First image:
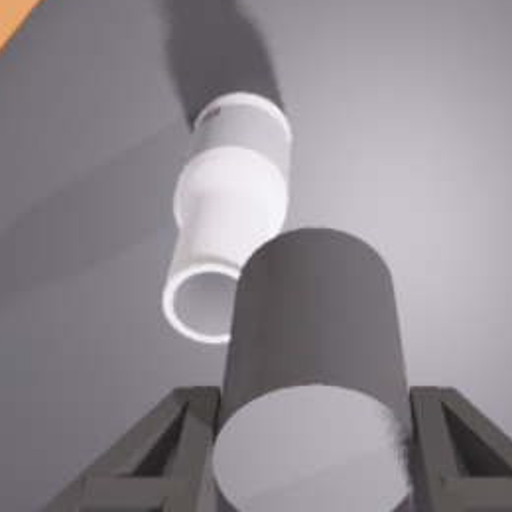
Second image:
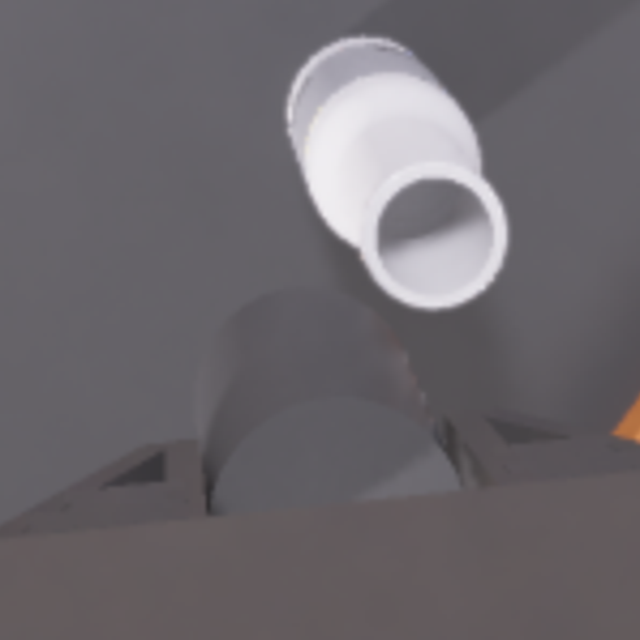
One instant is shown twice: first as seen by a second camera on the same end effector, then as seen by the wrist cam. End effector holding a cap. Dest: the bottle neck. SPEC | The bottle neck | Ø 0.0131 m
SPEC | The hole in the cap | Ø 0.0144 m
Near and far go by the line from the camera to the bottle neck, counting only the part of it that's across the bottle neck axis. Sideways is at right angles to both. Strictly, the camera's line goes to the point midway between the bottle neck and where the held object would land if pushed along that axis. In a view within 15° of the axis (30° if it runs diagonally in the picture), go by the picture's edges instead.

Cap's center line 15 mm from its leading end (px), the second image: (324, 475)
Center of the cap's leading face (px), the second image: (303, 394)
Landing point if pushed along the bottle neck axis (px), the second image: (293, 355)

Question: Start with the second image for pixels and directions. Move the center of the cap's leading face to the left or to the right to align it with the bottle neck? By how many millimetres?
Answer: Right, 16 mm
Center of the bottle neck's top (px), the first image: (212, 304)
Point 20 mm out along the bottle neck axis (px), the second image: (480, 316)
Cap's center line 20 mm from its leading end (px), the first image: (315, 435)
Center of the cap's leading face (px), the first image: (315, 291)
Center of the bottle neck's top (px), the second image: (434, 236)
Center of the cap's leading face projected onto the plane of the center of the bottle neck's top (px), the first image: (315, 245)

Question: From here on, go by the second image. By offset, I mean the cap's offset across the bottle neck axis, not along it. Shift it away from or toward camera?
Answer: Toward

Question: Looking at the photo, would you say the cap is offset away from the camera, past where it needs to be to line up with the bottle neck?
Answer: Yes
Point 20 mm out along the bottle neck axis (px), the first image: (190, 431)
